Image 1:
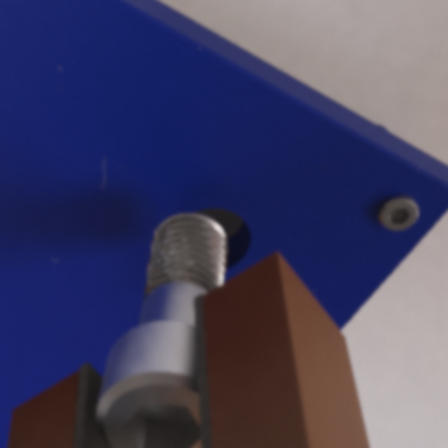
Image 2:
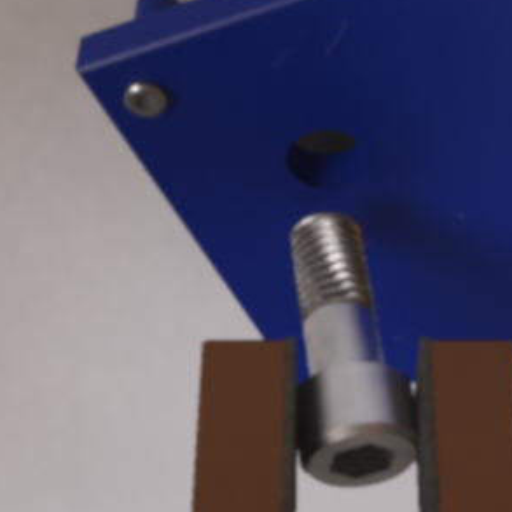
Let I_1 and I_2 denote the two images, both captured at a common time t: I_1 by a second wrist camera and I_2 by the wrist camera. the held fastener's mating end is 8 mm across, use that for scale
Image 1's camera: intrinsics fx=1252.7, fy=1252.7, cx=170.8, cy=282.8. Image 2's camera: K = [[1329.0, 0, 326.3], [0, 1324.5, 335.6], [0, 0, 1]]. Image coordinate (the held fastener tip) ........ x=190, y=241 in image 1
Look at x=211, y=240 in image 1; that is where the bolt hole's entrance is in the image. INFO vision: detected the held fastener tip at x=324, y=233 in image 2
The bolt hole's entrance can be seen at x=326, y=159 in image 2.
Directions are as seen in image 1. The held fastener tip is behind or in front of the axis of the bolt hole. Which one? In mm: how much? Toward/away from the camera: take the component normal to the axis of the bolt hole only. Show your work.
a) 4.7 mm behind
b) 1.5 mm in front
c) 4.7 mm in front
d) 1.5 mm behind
Image 1: leading end at x=190, y=241, bolt hole at x=211, y=240
Image 2: leading end at x=324, y=233, bolt hole at x=326, y=159
Let g be the gap along the axis, d the offset away from image 1's camera, and s the offset to the right in image 1
s ≈ -2.3 mm
In image 1 it looks -0.3 mm out along the axis: 0.58 g + 0.82 d + 0.01 s = -0.3
In image 2 it looks 8.1 mm out along the axis: 0.68 g - 0.65 d - 0.34 s = 8.1
Solving: g = 6.2 mm, d = -4.7 mm
Answer: c
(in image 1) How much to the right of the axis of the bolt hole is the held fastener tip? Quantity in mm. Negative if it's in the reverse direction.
-2.3
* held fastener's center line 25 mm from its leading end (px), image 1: x=168, y=398
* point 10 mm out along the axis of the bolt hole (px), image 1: x=220, y=294
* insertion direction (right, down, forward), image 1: [-0.06, -0.60, 0.80]
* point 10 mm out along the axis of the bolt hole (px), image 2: x=326, y=224
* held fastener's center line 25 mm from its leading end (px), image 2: x=356, y=426
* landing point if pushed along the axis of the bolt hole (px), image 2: x=325, y=193
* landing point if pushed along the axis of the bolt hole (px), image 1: x=186, y=209
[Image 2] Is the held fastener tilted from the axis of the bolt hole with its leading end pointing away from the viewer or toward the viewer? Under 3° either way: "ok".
toward
